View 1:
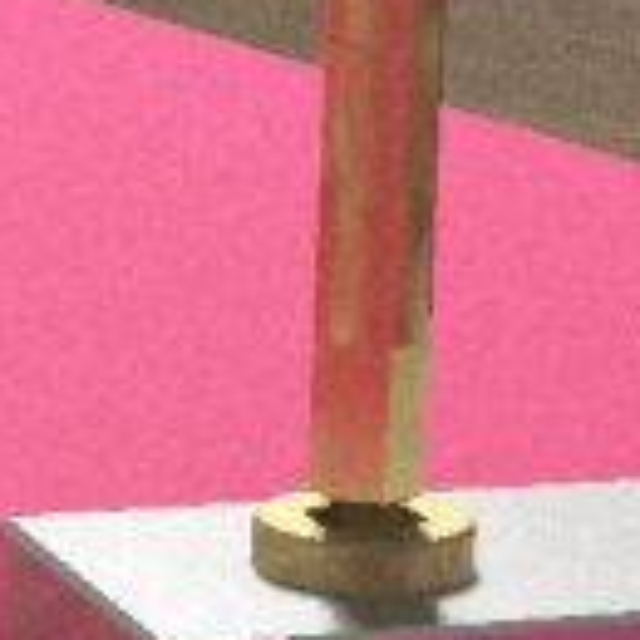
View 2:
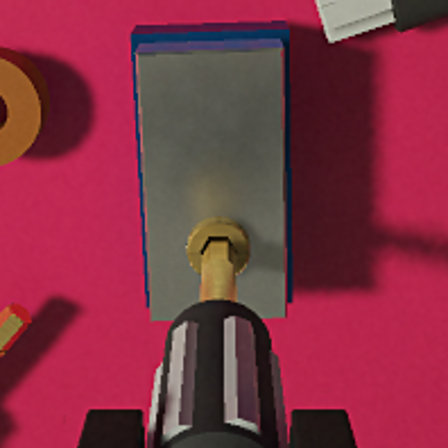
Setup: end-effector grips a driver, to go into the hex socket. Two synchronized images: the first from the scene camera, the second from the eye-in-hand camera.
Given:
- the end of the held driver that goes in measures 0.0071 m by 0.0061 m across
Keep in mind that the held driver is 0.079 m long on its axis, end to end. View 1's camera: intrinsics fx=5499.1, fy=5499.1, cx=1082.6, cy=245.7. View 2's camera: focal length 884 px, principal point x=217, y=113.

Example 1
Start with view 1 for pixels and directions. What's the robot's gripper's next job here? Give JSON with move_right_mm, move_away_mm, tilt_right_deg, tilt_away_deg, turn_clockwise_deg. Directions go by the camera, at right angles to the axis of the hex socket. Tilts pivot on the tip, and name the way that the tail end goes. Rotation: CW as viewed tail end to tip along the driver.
{"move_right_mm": 0.1, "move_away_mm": 0.1, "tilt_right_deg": 0, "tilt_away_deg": 0, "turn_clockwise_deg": -2}
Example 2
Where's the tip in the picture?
x=364, y=496
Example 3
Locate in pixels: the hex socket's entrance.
x=364, y=515
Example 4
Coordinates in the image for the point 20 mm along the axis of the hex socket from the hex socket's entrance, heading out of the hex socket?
x=379, y=190
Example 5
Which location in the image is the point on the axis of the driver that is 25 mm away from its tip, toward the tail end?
x=382, y=87
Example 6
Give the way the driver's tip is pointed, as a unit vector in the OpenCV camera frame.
[-0.07, 0.98, 0.20]
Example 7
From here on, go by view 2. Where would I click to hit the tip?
x=219, y=254
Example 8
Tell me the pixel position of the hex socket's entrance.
x=218, y=251
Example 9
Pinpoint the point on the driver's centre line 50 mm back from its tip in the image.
x=218, y=384
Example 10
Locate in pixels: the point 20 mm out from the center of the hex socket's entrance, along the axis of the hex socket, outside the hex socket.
x=218, y=293
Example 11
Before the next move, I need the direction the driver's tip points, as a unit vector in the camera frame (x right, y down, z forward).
[0.01, -0.25, 0.97]
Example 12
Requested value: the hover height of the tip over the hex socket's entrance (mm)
1.2 mm
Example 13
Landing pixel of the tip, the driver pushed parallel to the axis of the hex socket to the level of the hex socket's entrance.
x=219, y=252
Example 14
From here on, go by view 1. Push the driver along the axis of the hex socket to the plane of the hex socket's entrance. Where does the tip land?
x=363, y=516
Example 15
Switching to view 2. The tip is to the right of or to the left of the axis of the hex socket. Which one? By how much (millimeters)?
right, 0.1 mm
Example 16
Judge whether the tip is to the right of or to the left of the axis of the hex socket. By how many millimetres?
right, 0.1 mm
